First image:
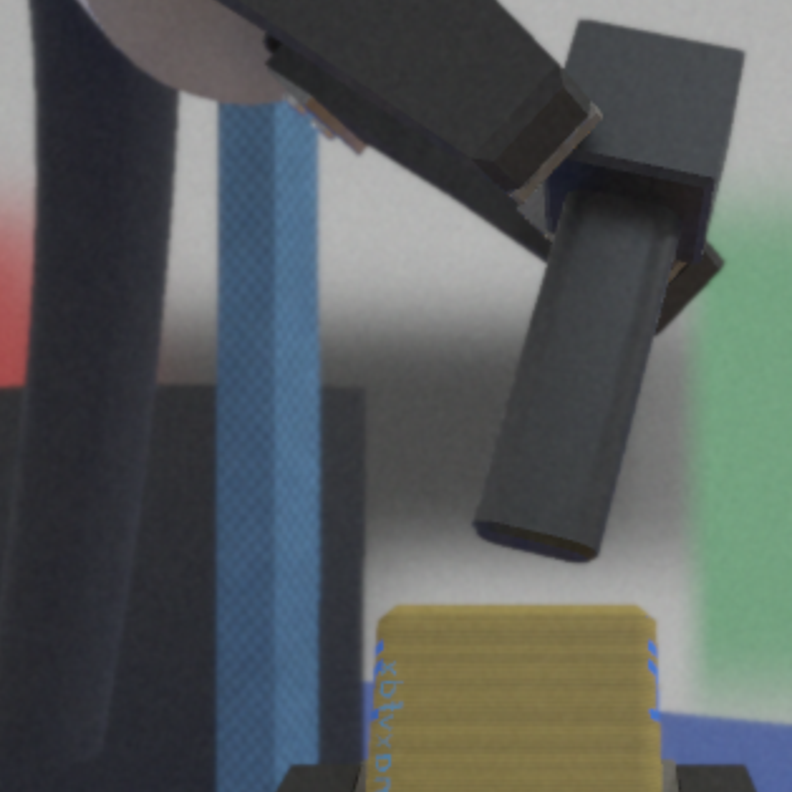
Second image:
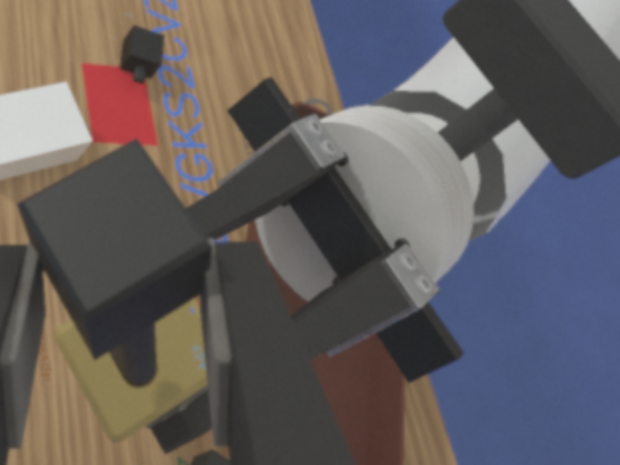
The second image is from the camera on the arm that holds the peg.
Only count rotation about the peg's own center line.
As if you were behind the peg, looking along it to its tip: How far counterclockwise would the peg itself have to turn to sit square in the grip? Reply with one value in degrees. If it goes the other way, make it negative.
-31
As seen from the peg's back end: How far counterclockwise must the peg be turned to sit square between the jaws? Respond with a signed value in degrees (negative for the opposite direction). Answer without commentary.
-31
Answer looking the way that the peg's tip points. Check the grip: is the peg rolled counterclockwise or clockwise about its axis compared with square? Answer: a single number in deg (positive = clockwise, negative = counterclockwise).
-31
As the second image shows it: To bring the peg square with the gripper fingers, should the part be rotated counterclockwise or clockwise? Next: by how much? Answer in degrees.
clockwise, 31 degrees
